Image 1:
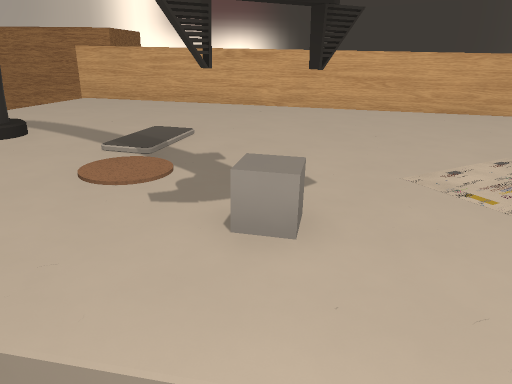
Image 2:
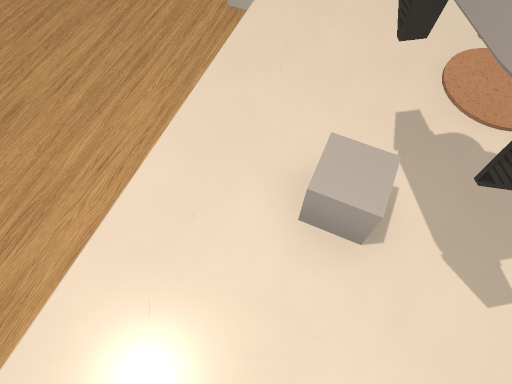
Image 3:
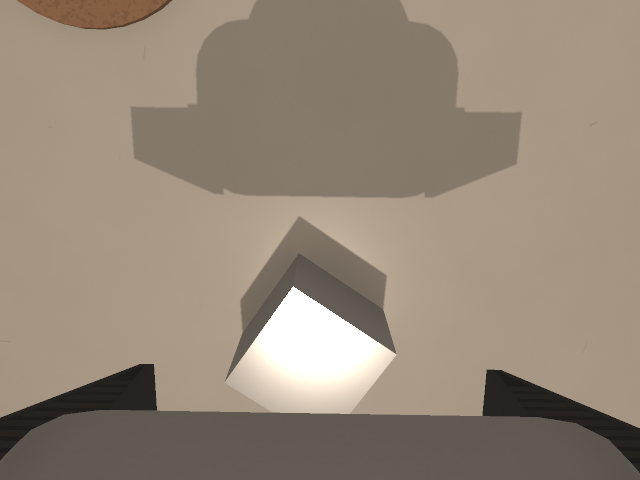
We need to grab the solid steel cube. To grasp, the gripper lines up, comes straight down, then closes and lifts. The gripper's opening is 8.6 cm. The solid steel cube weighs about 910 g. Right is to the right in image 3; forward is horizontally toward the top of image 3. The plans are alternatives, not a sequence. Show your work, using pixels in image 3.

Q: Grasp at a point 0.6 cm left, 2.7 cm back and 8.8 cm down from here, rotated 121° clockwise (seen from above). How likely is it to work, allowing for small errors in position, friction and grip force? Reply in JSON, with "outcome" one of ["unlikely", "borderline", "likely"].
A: Open fingertips: (258, 420) and (360, 263)
Their height above the table: 2.7 cm
Way in: clear.
The fingers overlap it by 2.2 cm from their tips.
Width at the pads: 4.9 cm
Once gripped, the pads press on it head-on.
Weight: about 910 g
Center of mass: (311, 342), 0.1 cm horizontally from the middle of where it's gripped
The pads can hold that.
Answer: {"outcome": "likely"}

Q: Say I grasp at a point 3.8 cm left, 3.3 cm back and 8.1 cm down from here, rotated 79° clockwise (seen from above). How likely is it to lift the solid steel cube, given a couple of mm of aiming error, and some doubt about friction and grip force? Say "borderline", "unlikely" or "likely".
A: Open fingertips: (209, 270) and (253, 453)
Their height above the table: 3.4 cm
Way in: clear.
The fingers overlap it by 1.5 cm from their tips.
They meet a corner or a slope.
That's too steep for friction to hold.
Answer: unlikely

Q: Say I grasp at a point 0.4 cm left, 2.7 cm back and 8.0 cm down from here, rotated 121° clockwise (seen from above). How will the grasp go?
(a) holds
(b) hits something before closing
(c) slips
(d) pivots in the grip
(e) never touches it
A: Open fingertips: (260, 432) and (366, 270)
Their height above the table: 3.5 cm
Way in: clear.
The fingers overlap it by 1.4 cm from their tips.
Width at the pads: 4.9 cm
Once gripped, the pads press on it head-on.
Weight: about 910 g
Center of mass: (311, 342), 0.1 cm horizontally from the middle of where it's gripped
The pads can hold that.
Answer: a
